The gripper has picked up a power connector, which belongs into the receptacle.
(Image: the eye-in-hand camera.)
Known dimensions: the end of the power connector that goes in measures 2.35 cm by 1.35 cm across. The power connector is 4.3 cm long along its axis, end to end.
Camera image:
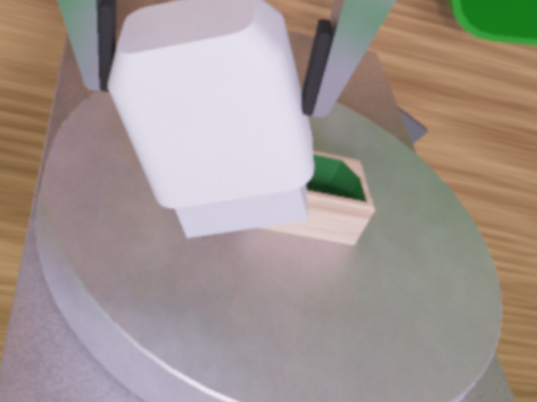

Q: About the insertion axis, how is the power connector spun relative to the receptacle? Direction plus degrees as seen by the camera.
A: CW 6°

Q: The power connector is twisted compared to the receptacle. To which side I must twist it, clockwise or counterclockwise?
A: Counterclockwise

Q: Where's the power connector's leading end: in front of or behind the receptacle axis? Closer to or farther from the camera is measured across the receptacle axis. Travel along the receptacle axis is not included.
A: In front

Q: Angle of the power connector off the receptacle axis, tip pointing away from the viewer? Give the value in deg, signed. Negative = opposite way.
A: 13
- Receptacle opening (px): [315, 172]
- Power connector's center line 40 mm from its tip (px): [191, 34]
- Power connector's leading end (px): [248, 204]

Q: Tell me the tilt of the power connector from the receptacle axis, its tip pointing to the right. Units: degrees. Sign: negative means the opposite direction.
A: 30

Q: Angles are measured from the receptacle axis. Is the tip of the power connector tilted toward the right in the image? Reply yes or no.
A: yes
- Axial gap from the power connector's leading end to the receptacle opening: 9.8 mm
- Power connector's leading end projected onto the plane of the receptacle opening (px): [232, 238]
